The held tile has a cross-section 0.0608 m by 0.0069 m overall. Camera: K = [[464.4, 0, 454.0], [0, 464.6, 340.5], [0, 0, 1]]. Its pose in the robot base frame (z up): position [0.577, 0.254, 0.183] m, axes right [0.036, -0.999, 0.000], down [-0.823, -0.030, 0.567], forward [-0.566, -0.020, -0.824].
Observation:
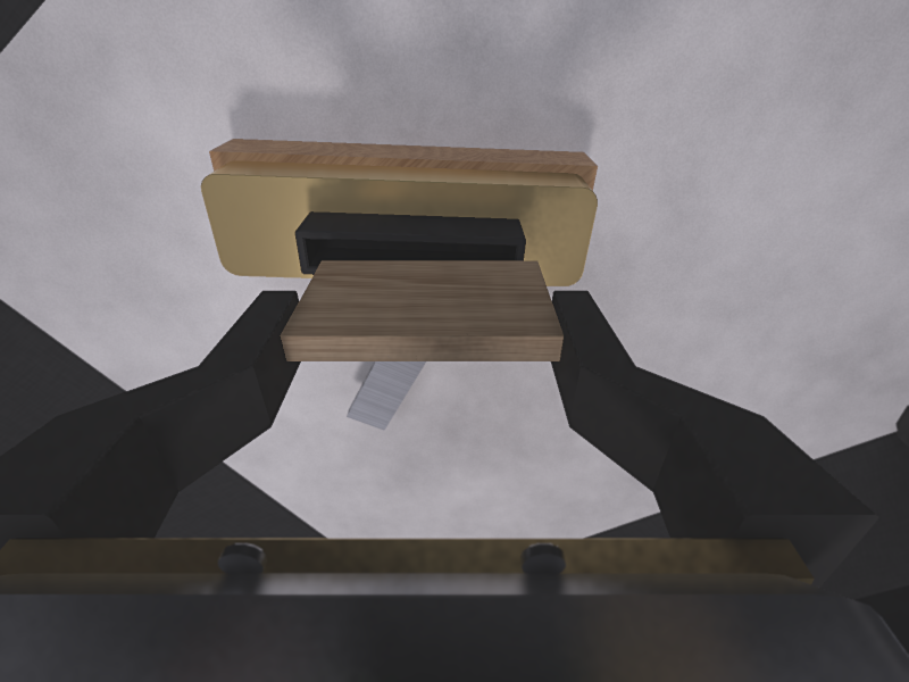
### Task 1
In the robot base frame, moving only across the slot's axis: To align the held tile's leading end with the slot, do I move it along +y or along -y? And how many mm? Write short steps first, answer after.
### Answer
Move right ≈ -6.0 mm, along [-0.13, -0.99, 0.00]
Move farther from the camera ≈ 0.8 mm, along [-0.99, 0.13, 0.00]
y: -6.0 × -0.99 + 0.8 × 0.13 = 6.0 mm
So: 6.0 mm +y

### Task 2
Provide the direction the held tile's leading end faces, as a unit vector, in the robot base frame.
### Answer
[0.00, 0.00, -1.00]

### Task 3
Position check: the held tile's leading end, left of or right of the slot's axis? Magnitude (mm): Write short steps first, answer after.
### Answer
Leading end at (430, 271), slot at (411, 257)
Gap along the axis ≈ 9.4 mm
Pushed straight in, it lands at (431, 257)
Its miss has a component of 20.0 px right
Scale that way ≈ 3.33 px/mm
Offset = 20.0 / 3.33 = 6.0 mm
So: 6.0 mm right

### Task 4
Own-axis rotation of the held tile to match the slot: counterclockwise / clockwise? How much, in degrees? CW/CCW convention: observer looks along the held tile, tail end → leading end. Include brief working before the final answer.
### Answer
Across its leading end, its midline runs from (323, 271) to (536, 271)
Matched to the slot, that would run from (323, 268) to (536, 275)
So it's rolled about 2° counterclockwise
So: 2° clockwise

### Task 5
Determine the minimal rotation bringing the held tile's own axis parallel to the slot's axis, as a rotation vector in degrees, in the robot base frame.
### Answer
[0, 0, 0]

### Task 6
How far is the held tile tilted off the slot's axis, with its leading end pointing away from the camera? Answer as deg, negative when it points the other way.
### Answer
0

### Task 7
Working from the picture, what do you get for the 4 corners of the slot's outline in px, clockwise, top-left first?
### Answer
(304, 239), (516, 246), (513, 273), (308, 267)

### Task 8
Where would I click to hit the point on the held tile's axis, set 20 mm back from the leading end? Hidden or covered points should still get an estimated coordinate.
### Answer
(426, 307)

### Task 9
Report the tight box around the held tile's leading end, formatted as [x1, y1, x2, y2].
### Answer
[321, 260, 537, 282]

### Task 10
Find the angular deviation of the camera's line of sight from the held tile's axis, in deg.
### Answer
26

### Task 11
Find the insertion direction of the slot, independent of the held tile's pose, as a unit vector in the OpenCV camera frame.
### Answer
[0.00, -0.57, 0.82]

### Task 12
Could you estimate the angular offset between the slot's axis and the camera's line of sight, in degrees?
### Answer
25

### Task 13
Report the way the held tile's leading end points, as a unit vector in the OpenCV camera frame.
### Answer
[0.00, -0.57, 0.82]

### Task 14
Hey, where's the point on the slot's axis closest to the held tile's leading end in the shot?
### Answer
(408, 270)
